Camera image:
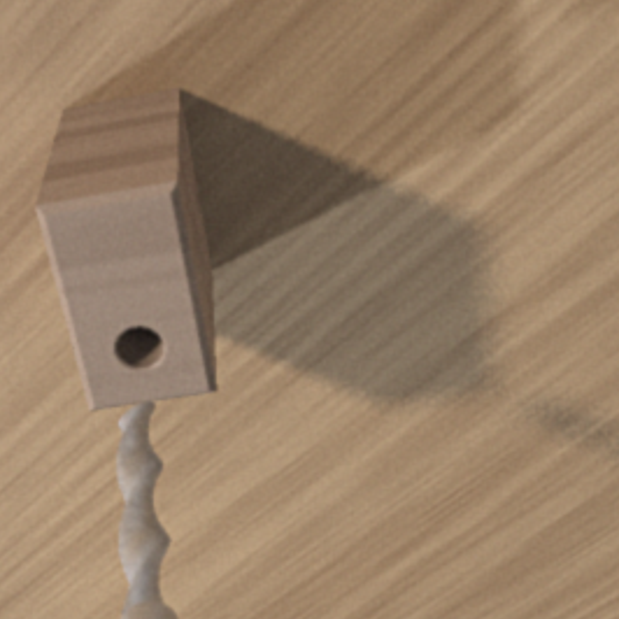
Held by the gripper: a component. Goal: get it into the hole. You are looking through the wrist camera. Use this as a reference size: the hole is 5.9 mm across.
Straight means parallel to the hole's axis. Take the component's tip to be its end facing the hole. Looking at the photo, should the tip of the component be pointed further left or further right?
It should be pointed further right.
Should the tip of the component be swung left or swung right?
It should be swung right.
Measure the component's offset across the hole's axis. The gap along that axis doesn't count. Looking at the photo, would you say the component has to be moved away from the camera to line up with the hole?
No
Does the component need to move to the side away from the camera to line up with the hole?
No
